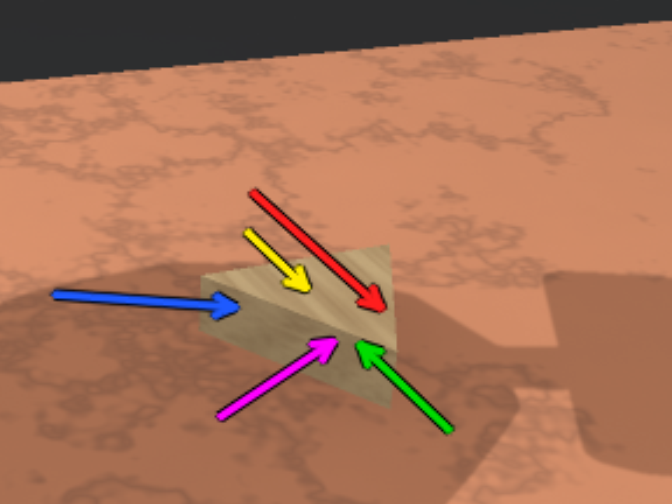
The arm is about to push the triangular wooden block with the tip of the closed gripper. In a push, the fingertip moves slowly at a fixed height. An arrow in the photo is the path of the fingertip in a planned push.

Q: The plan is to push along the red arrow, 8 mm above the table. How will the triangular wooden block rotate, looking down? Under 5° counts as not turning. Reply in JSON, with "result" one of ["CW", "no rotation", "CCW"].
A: {"result": "CW"}
